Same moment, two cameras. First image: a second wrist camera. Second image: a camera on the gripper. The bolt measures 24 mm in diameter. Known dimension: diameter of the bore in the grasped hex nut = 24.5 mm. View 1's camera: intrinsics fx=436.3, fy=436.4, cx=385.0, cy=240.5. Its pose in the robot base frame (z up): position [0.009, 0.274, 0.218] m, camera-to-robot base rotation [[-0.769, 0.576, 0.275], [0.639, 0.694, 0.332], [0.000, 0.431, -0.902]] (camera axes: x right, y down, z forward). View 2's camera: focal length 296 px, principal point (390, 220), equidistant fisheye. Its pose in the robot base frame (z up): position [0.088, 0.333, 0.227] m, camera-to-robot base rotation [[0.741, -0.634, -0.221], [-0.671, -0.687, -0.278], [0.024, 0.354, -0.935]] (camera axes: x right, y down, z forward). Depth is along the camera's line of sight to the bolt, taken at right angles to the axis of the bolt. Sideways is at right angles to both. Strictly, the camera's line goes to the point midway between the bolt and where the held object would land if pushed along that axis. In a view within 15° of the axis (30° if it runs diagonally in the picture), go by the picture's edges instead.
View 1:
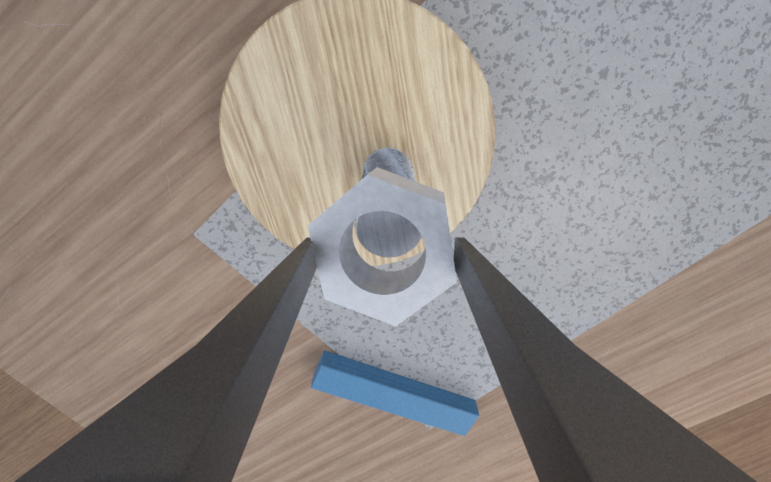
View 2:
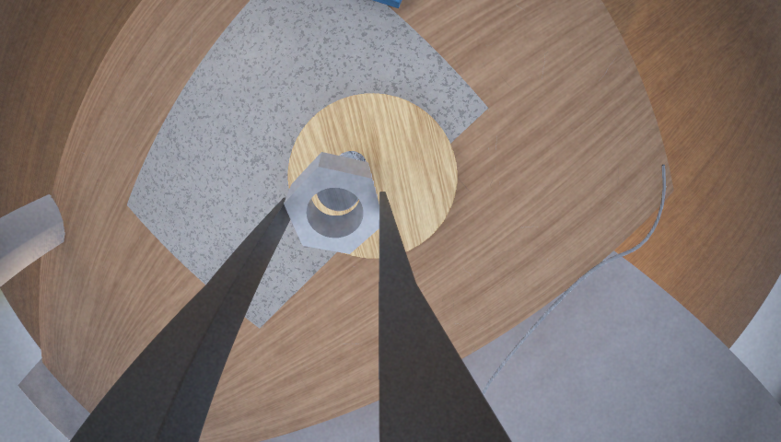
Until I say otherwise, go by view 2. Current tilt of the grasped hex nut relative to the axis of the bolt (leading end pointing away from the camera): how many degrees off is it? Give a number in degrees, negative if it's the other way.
-5

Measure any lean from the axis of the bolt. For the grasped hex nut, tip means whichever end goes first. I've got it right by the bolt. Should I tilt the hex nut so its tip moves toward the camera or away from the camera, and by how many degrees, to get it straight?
Tip away from the camera, 5°

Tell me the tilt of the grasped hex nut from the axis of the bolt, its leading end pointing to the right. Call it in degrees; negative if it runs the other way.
-11

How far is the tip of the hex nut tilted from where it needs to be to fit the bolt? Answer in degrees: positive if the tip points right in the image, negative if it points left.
-11°

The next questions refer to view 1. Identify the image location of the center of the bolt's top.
(389, 228)

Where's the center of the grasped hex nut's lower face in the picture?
(389, 235)

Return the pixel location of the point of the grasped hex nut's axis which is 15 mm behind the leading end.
(384, 248)

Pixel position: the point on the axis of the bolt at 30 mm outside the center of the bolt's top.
(390, 272)

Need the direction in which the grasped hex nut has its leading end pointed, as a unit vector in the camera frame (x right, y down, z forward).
[0.11, -0.26, 0.96]

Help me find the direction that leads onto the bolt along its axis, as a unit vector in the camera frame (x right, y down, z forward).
[0.00, -0.43, 0.90]

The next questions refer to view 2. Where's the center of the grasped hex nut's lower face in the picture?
(335, 193)

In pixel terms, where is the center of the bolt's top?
(337, 190)

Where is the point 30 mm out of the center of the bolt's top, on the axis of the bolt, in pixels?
(327, 208)

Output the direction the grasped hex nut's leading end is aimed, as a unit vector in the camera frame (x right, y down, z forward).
[-0.14, -0.50, 0.85]

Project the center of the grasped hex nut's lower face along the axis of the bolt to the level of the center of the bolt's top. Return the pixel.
(337, 190)

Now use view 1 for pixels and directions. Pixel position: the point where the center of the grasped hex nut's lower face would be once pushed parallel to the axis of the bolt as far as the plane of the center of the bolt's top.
(389, 227)
